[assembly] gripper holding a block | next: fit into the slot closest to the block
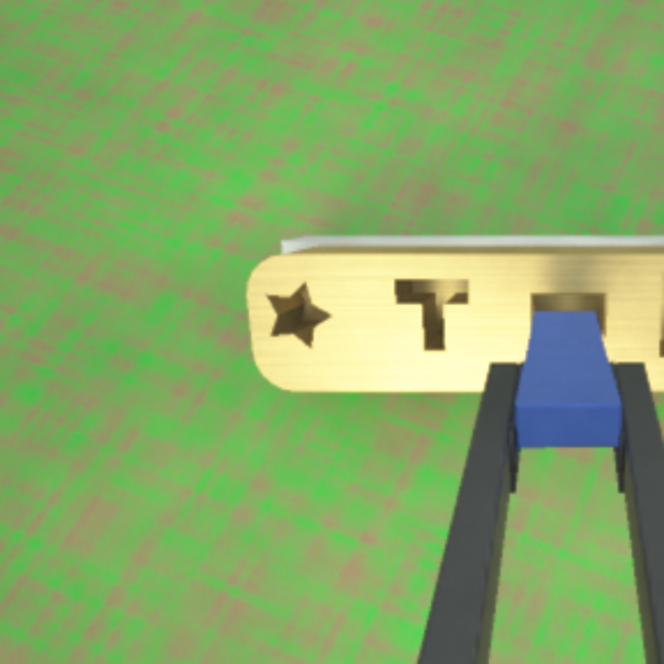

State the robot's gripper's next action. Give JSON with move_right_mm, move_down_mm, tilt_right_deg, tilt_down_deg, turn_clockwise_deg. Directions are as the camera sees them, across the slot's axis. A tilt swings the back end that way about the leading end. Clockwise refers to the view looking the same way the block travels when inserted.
{"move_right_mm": 1.2, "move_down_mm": 0.6, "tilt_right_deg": 0, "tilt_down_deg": 0, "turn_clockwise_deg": 0}
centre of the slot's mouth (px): [568, 315]
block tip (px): [564, 324]
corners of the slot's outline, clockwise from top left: [532, 295], [604, 295], [603, 334], [533, 334]
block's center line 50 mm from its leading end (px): [566, 373]
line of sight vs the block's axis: 11 degrees
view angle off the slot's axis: 10 degrees
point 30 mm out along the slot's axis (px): [569, 337]
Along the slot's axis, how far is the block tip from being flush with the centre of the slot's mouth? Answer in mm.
Can't tell exactly when looking along the axis: roughly 12 to 34 mm. A side view would settle it.
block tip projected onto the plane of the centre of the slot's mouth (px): [564, 313]
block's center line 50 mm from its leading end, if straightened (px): [565, 373]
